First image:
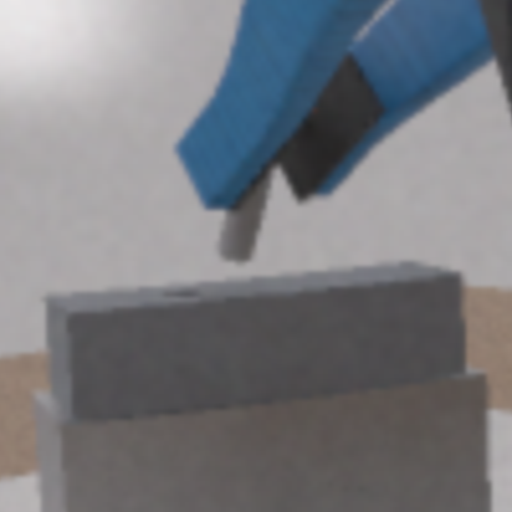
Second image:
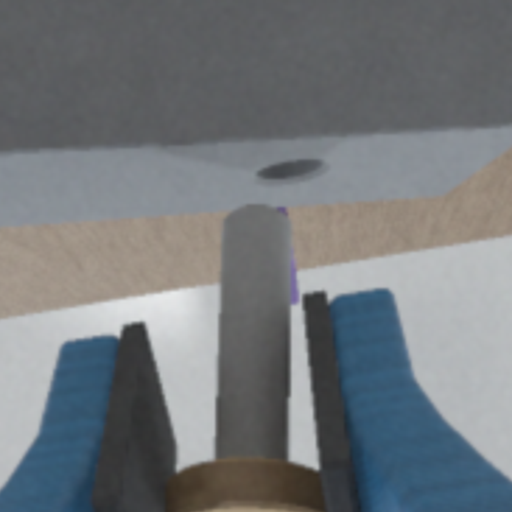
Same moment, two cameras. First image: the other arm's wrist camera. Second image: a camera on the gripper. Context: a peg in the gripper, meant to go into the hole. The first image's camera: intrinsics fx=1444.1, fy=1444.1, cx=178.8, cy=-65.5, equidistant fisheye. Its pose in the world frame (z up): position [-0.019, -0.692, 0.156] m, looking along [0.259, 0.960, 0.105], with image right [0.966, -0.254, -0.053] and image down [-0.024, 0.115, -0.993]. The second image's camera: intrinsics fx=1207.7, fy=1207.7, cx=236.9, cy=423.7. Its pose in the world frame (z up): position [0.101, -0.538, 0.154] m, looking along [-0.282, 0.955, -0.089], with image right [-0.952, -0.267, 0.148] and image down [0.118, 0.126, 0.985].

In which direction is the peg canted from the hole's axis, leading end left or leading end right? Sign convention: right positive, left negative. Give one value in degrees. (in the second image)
8
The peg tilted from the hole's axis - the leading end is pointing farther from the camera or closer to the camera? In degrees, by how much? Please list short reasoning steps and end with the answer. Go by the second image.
If it were straight, the peg would be seen about 75° from end-on
It's seen about 59° from end-on
Its tail end leans 75 - 59 = 16° closer to the camera, so its leading end points farther from the camera
Answer: 16° farther
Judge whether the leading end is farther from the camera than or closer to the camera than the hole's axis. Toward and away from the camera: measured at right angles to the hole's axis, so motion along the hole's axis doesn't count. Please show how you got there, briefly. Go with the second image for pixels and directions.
The second image: leading end at (257, 217), hole at (290, 173)
The first image: leading end at (233, 258), hole at (183, 293)
Let g be the gap along the axis, d the offset away from the second image's camera, and s the offset to the right in the second image
s ≈ -4.2 mm
In the second image it looks 3.8 mm out along the axis: 0.96 g + 0.28 d = 3.8
In the first image it looks 10.1 mm across the axis (right is positive): -0.56 d - 0.83 s = 10.1
Solving: g = 7.4 mm, d = -11.8 mm
Answer: Closer
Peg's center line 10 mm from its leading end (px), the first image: (245, 210)
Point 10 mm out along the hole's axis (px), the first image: (180, 244)
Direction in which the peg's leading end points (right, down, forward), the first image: [-0.23, 0.97, 0.05]
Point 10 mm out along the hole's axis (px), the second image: (303, 259)
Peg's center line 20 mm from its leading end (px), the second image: (253, 397)
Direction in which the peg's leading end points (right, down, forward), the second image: [0.03, -0.93, 0.36]
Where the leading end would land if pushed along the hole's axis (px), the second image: (246, 147)
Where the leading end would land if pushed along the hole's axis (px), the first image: (235, 296)
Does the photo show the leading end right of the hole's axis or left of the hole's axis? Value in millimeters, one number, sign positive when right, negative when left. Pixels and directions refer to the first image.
10.2
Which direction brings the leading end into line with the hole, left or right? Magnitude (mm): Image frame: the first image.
10.2 mm left
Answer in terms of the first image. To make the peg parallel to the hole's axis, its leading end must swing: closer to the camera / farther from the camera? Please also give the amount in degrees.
9° closer
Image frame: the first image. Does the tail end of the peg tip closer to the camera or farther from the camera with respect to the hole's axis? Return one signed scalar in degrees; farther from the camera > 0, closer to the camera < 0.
-9
